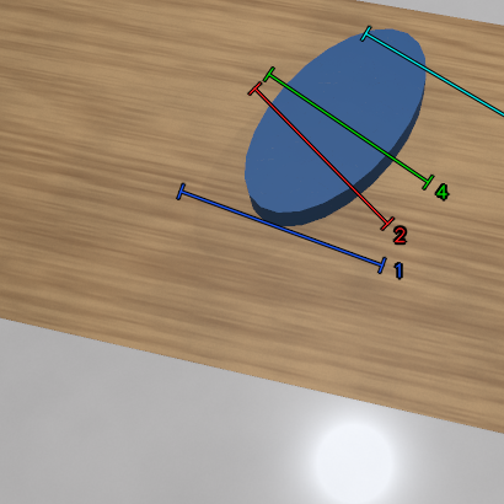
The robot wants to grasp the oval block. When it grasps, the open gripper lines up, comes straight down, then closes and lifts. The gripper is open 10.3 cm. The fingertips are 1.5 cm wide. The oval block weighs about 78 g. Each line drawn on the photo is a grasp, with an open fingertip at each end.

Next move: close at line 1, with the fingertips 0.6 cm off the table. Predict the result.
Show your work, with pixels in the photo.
Open fingertips: (180, 191) and (382, 265)
Way in: clear.
The fingers overlap it by 0.8 cm from their tips.
They meet a corner or a slope.
That's too steep for friction to hold.
Answer: It slips out as the fingers close.
